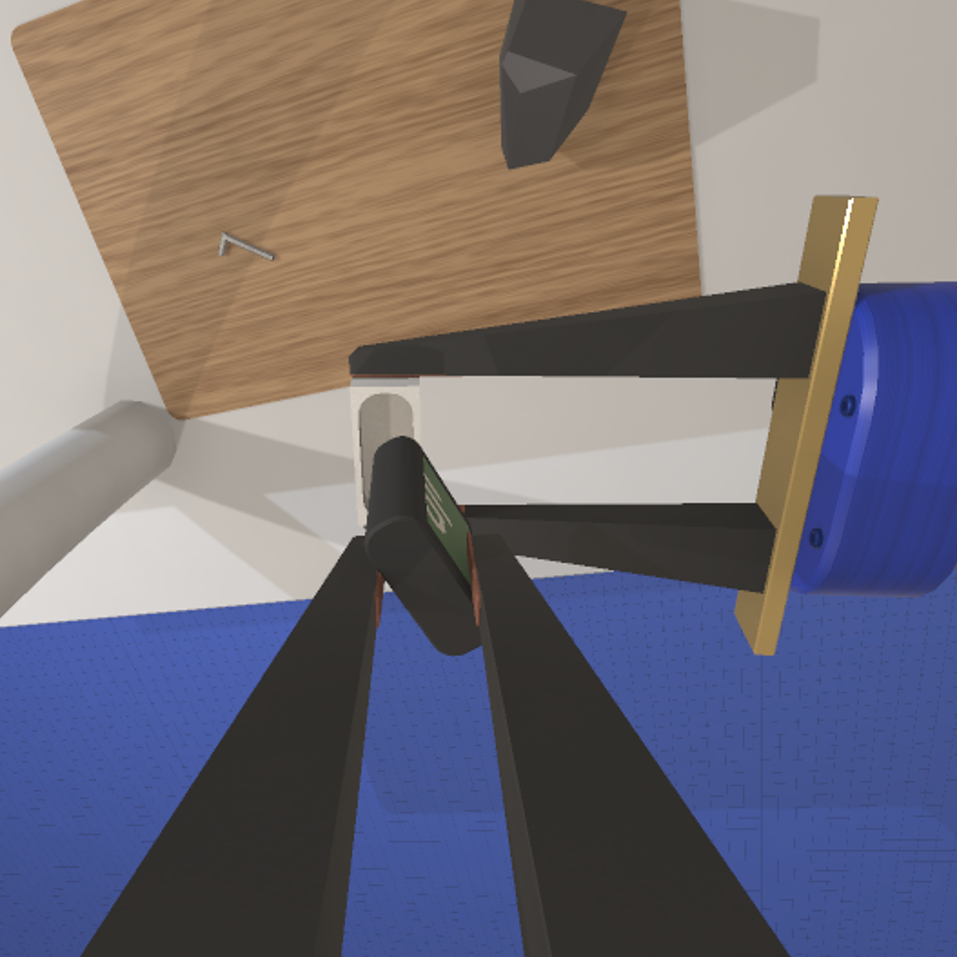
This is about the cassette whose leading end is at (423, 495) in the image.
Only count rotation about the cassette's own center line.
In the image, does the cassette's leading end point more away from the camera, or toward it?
Away

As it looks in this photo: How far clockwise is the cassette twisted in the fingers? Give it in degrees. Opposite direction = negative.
-30
